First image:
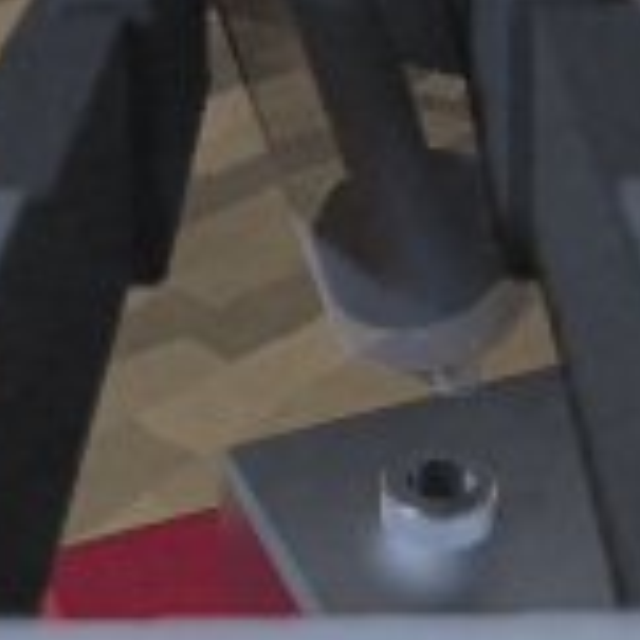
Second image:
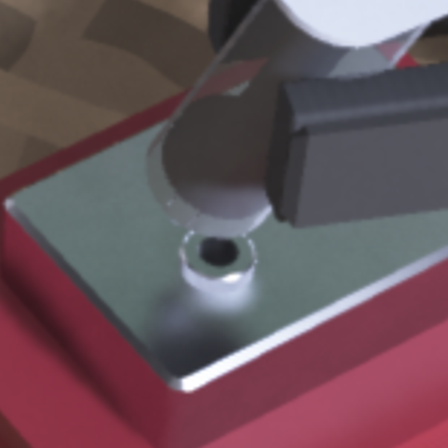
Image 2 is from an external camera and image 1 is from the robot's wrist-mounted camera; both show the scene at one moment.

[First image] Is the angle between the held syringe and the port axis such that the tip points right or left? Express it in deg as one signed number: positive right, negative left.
14
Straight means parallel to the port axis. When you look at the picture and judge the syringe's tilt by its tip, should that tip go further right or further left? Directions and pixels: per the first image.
The tip should go further left.
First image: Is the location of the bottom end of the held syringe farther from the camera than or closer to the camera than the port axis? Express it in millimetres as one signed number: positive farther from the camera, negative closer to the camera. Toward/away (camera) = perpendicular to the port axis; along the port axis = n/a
6.1
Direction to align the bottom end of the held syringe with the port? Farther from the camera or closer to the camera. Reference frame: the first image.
Closer
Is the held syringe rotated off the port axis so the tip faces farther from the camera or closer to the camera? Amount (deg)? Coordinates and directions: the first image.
Farther, 15°
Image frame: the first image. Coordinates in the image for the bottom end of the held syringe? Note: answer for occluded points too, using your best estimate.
[460, 379]
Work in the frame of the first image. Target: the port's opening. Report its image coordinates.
[439, 480]
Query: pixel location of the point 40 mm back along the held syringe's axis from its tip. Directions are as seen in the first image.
[352, 55]
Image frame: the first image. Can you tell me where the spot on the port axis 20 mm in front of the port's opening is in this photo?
[437, 288]
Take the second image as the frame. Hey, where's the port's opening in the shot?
[218, 251]
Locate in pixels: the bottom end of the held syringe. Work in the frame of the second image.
[180, 213]
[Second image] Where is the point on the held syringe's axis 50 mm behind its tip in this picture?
[309, 53]
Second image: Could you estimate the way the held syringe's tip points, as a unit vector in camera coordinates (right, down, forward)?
[-0.21, 0.50, 0.84]
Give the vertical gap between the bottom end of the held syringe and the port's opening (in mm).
7.1 mm
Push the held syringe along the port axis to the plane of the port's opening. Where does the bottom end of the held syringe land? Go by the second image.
[176, 243]
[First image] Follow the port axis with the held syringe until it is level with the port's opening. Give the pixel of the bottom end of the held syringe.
[461, 444]
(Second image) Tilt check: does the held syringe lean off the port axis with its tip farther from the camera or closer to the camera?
Farther
